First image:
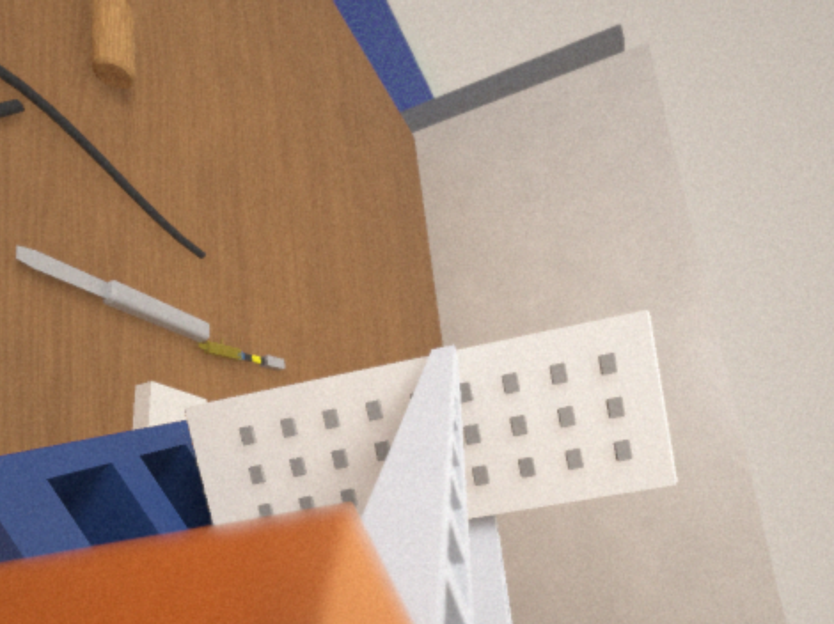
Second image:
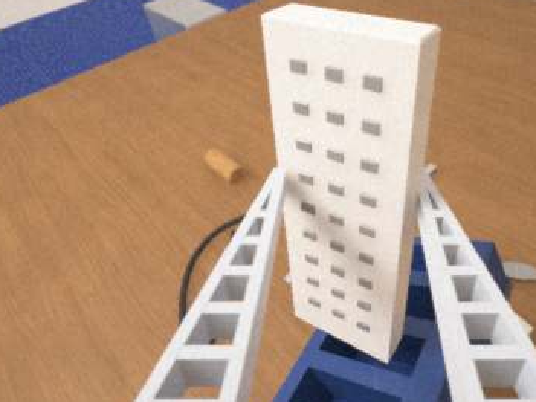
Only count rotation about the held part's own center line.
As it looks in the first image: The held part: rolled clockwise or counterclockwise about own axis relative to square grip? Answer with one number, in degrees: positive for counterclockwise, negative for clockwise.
-30.0

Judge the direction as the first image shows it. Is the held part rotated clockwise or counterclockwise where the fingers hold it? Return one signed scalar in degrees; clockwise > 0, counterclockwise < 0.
30.0

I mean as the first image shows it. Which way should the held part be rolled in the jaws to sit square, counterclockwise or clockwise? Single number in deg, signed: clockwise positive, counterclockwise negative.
-30.0

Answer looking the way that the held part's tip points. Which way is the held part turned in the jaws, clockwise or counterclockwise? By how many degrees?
Clockwise, 30.0°
